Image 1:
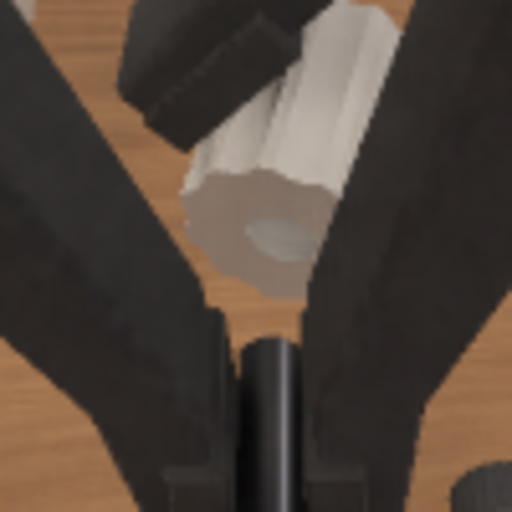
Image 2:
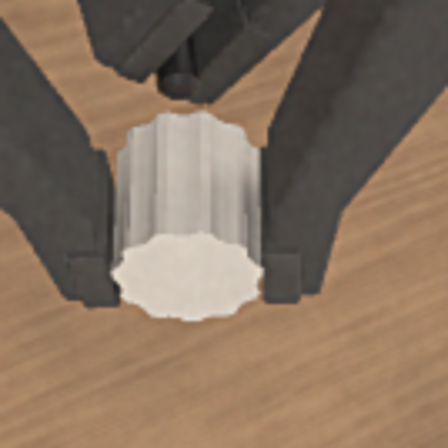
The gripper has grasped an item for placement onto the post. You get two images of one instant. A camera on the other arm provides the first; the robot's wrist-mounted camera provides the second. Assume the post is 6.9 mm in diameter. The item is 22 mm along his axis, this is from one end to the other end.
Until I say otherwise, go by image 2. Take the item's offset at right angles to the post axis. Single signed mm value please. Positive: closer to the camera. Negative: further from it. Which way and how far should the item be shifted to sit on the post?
-1.6

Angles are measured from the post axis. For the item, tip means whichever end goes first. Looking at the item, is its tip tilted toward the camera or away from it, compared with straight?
away

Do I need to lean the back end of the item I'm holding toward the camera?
No.
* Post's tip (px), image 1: (272, 349)
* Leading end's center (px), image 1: (282, 239)
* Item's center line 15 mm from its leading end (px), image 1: (318, 122)
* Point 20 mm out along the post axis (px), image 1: (272, 193)
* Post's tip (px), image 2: (179, 92)
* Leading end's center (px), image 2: (189, 161)
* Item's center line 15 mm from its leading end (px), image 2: (188, 239)
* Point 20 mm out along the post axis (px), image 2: (196, 207)
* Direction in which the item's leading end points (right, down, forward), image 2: [-0.04, -0.88, 0.48]
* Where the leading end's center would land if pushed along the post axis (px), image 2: (178, 87)
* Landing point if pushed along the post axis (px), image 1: (283, 342)

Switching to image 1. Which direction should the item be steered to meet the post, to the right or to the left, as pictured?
It should be steered to the left.

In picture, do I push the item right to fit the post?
No
